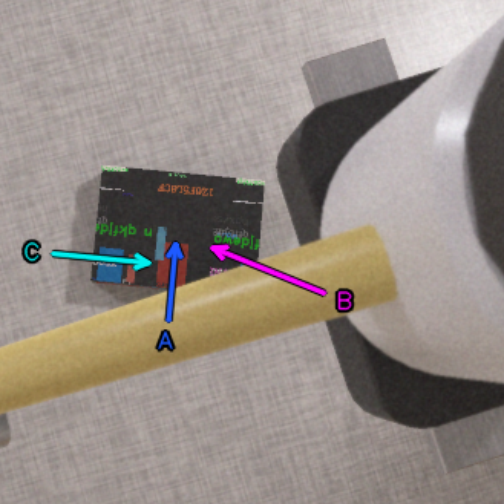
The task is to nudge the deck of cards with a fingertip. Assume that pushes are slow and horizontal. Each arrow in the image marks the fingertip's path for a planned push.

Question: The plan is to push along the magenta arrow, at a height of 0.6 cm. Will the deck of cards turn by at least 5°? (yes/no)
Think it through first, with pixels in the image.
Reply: The push goes from (323, 293) to (213, 248).
In the image, it goes mostly left.
The center of mass is at (177, 232).
The push's line passes through the center of mass.
Pushing left, through the center of mass, slides it with almost no turn.
Answer: no
